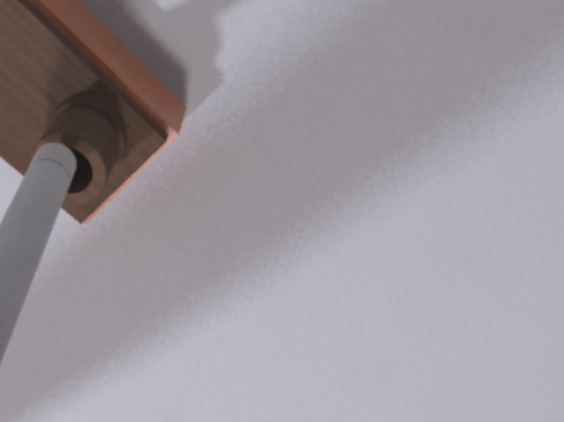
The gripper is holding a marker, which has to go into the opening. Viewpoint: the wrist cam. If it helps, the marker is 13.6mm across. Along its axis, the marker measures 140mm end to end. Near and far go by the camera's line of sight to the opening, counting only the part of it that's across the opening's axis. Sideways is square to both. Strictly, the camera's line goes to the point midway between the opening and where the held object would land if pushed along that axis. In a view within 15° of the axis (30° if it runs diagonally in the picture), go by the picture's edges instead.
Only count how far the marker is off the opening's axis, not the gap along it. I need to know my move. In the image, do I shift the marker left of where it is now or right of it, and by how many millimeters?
Right of it, 5.0 mm
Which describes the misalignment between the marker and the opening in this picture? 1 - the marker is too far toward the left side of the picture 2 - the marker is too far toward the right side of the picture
1
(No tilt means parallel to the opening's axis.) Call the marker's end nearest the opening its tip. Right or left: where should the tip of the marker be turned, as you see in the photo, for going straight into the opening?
right
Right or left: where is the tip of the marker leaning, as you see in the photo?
left
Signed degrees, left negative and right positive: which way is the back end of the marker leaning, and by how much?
+4°
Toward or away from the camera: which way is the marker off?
Toward the camera
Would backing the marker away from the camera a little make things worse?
No
